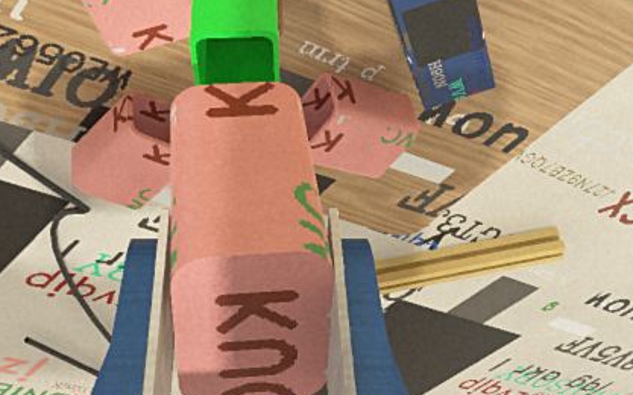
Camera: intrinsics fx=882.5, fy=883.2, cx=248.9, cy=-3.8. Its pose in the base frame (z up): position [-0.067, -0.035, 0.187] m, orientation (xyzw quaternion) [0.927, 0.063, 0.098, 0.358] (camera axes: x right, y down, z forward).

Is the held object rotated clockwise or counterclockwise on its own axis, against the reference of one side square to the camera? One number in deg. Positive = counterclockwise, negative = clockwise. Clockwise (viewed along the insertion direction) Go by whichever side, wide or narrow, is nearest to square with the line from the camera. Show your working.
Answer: Across its leading end, its midline runs from (174, 159) to (299, 152)
Square to the camera, that would run from (174, 161) to (299, 149)
So it's rolled about 3° clockwise
Answer: -3

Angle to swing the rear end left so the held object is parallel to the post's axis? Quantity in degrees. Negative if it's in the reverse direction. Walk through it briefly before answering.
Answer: Leading end at (237, 155)
30 mm back along its center line: (252, 321)
If it were straight, that would be at (235, 347)
The difference has a component of 16.0 px right
At about 7.93 px/mm, that's 16.0 / 7.93 = 2.0 mm
Its rear end leans asin(2.0 / 30) = 4° that way, so its leading end points left
Answer: 4

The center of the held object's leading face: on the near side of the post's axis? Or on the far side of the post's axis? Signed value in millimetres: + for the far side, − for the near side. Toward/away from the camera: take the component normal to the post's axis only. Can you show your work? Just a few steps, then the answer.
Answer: Leading end at (237, 155), post at (237, 80)
Gap along the axis ≈ 13.2 mm
Pushed straight on, it lands at (237, 89)
Its miss has a component of 8.9 px to the far side
Scale that way ≈ 4.05 px/mm
Offset = 8.9 / 4.05 = 2.2 mm
Answer: 2.2

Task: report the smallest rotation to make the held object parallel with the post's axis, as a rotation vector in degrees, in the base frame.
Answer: [11, -2, 1]

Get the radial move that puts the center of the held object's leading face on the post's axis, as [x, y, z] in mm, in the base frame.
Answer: [-0.5, 2.1, 0.0]

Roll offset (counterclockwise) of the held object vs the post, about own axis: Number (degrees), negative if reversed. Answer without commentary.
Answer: -3

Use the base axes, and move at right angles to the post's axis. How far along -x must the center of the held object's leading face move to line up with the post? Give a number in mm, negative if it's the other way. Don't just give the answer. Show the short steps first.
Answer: Move right ≈ -0.1 mm, along [0.98, 0.17, 0.13]
Move to the far side ≈ -2.2 mm, along [0.18, -0.98, -0.01]
x: -0.1 × 0.98 + -2.2 × 0.18 = -0.5 mm
Answer: 0.5

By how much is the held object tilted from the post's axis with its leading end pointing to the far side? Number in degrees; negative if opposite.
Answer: 11

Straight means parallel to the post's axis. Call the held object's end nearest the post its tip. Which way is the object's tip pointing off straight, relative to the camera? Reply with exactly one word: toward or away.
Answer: away

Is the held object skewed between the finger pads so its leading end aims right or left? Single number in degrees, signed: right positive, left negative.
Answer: -4

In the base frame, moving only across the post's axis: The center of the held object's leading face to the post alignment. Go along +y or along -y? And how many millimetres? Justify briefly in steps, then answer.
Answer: Move right ≈ -0.1 mm, along [0.98, 0.17, 0.13]
Move to the far side ≈ -2.2 mm, along [0.18, -0.98, -0.01]
y: -0.1 × 0.17 + -2.2 × -0.98 = 2.1 mm
Answer: +y, 2.1 mm
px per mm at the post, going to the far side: 4.1
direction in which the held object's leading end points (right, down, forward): [-0.07, -0.53, 0.84]
